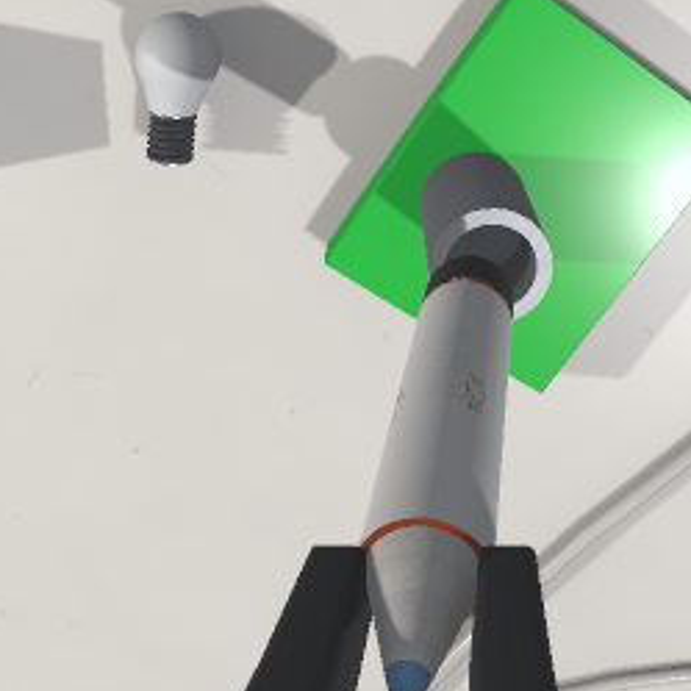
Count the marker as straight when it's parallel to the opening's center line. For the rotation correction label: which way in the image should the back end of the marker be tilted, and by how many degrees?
Right, 8°

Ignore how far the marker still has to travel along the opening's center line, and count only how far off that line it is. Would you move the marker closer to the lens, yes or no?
No

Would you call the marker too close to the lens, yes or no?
Yes

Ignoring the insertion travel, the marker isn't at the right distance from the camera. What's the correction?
Move it farther from the camera.

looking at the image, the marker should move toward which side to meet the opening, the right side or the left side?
the right side

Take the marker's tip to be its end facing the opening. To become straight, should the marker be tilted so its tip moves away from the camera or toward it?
It should be tilted so its tip moves toward the camera.

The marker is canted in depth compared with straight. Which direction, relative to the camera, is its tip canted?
Away from the camera
